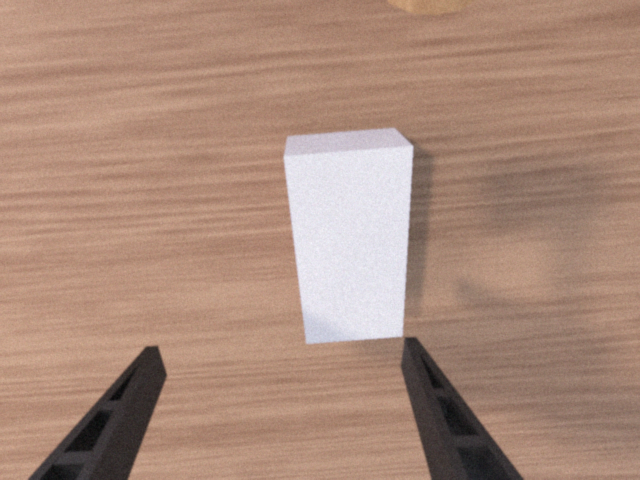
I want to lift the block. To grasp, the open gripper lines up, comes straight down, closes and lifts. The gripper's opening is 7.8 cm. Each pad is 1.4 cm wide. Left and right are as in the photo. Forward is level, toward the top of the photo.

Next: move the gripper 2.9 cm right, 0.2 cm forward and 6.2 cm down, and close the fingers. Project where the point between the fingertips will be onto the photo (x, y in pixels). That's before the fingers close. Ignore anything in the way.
[351, 252]

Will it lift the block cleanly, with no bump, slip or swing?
Yes

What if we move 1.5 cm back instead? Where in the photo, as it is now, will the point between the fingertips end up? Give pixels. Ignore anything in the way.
[287, 386]

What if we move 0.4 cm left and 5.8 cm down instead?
[282, 261]

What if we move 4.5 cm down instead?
[289, 277]
